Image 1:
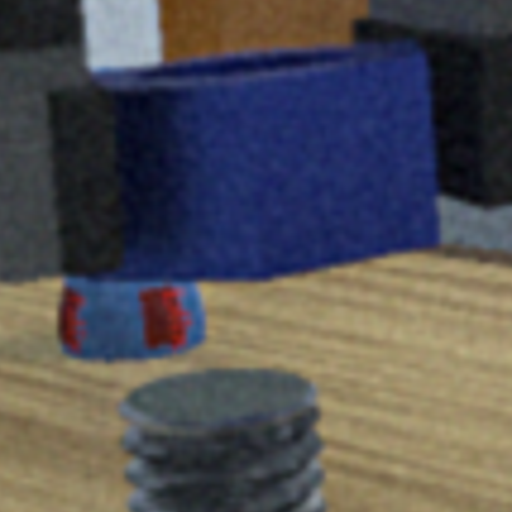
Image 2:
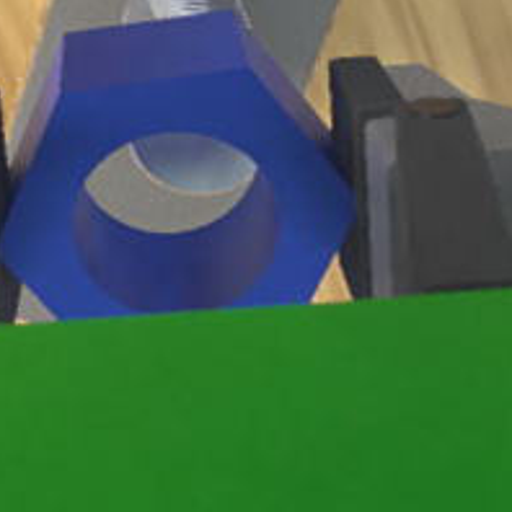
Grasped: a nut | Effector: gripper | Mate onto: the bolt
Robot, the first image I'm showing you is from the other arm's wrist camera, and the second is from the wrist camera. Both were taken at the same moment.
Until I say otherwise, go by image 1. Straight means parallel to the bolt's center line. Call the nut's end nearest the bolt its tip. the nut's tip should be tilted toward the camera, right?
no
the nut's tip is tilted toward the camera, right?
yes
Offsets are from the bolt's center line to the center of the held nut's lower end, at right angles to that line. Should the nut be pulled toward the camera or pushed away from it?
pushed
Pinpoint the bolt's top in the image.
[218, 393]
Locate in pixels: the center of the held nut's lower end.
[263, 247]
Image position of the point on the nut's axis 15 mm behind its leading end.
[247, 86]
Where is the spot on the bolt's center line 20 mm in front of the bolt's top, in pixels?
[202, 187]
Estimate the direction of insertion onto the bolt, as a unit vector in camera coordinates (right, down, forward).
[0.06, 0.95, 0.30]
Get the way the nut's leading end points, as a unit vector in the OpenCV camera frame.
[0.10, 0.96, 0.26]
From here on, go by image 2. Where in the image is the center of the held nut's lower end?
[167, 151]
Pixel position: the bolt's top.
[201, 126]
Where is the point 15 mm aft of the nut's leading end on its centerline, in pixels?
[175, 217]
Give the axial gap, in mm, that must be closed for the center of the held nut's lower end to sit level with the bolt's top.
14.1 mm
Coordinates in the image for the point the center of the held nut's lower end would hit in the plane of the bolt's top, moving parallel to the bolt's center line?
[163, 106]
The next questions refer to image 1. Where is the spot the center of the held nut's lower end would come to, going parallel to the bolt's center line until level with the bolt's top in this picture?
[274, 391]
